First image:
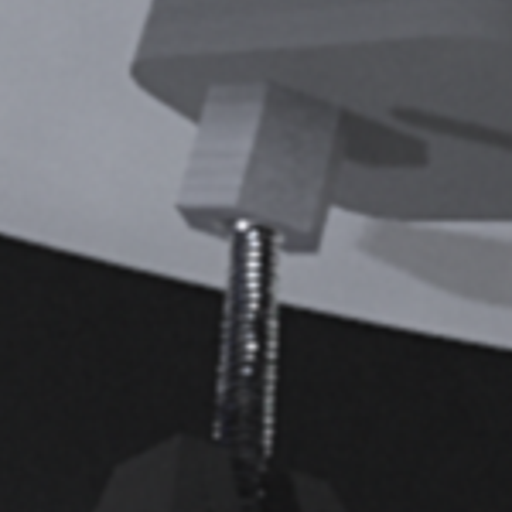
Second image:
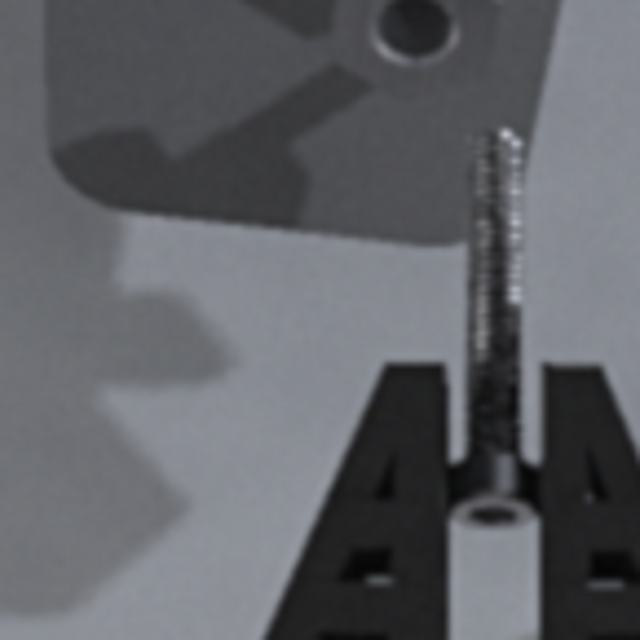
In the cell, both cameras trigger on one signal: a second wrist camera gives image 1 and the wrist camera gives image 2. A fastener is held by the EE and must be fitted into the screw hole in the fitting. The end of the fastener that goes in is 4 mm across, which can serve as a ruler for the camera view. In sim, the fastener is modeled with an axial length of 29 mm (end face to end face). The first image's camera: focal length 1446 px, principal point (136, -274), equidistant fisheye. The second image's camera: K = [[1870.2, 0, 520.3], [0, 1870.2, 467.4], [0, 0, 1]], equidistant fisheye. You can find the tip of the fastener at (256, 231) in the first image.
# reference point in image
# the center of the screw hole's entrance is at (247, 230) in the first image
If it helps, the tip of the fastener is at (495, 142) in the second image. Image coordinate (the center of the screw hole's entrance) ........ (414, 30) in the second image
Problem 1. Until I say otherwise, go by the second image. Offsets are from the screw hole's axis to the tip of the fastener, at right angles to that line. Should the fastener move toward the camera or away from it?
toward

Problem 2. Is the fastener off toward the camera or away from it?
away

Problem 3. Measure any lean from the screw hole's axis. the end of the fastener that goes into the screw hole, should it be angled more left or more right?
right

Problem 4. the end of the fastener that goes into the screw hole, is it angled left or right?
left

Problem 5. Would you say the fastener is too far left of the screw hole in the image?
No

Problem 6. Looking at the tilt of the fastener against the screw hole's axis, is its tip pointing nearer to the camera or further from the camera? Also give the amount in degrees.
17.7° nearer
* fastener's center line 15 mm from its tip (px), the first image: (244, 413)
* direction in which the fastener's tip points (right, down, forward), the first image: [0.10, -0.67, 0.74]
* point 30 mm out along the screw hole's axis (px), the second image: (388, 330)
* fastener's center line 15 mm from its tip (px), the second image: (494, 327)
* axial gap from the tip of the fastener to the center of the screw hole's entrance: 2 mm
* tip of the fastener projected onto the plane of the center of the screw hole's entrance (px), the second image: (495, 122)
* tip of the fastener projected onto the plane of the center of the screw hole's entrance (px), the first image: (264, 202)

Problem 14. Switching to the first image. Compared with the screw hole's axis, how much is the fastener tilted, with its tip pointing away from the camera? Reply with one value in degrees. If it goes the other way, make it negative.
+14.4

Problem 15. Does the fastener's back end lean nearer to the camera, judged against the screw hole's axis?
yes
